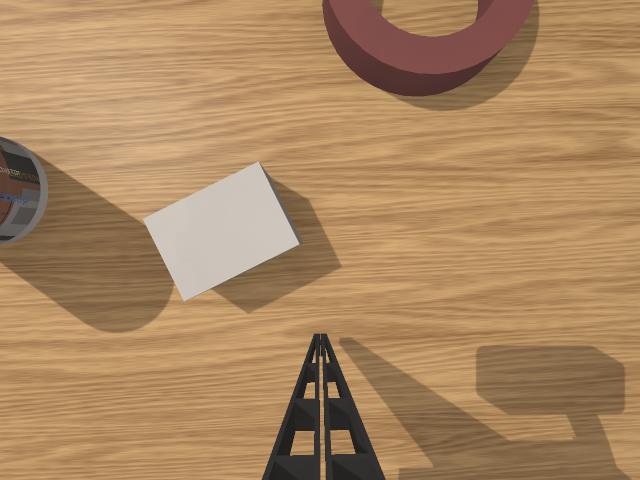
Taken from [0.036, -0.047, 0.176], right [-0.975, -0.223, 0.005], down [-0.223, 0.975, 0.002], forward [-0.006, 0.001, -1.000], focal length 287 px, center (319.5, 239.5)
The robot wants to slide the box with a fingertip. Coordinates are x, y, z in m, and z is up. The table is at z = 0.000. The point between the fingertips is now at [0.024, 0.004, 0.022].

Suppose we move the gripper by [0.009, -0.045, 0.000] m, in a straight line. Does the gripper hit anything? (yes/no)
no
